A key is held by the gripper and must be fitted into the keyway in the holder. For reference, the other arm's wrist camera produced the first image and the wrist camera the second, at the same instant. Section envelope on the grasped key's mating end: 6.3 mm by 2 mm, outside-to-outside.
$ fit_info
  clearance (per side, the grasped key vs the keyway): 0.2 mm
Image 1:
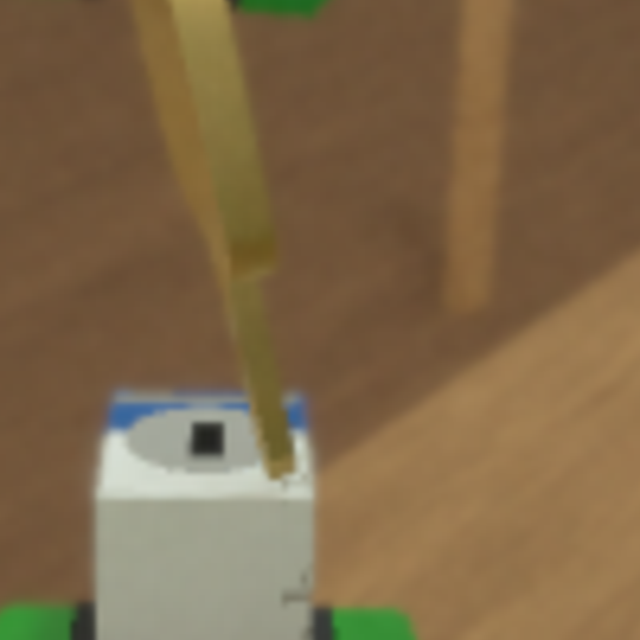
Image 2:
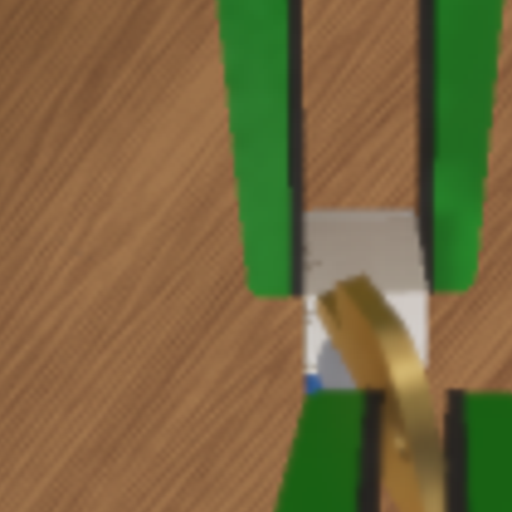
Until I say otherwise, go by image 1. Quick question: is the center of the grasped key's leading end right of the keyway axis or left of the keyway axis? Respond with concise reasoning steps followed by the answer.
Leading end at [279, 470], keyway at [206, 439]
Gap along the axis ≈ 1.4 mm
Pushed straight in, it lands at [279, 489]
Its miss has a component of 73.6 px right
Scale that way ≈ 13.92 px/mm
Offset = 73.6 / 13.92 = 5.3 mm
=> Right
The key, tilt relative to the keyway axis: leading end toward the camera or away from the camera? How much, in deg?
11° away
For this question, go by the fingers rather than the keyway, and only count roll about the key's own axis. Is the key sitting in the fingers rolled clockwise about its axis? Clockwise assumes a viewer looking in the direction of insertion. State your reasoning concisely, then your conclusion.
Across its leading end, its midline runs from [266, 474] to [293, 466]
Square in the fingers, that would run from [265, 472] to [293, 468]
So it's rolled about 14° counterclockwise
=> No
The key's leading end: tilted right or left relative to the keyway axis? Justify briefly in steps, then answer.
Leading end at [279, 470]
30 mm back along its center line: [191, 80]
If it were straight, that would be at [291, 46]
The difference has a component of 98.8 px left
At about 15.5 px/mm, that's 98.8 / 15.5 = 6.4 mm
Its rear end leans asin(6.4 / 30) = 12° that way, so its leading end points right
=> Right
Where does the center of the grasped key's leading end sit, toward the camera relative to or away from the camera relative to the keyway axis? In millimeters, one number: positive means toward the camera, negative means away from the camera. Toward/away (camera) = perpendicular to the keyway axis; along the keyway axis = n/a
8.6
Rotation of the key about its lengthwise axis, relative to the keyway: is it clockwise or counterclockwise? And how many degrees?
11° counterclockwise
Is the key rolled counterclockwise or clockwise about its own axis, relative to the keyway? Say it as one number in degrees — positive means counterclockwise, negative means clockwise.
11
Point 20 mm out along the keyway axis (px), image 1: [211, 177]
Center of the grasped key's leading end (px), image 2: [324, 308]
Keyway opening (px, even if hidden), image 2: [365, 363]
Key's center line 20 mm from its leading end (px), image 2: [365, 368]
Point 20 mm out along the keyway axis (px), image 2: [372, 462]
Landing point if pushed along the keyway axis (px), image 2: [324, 302]
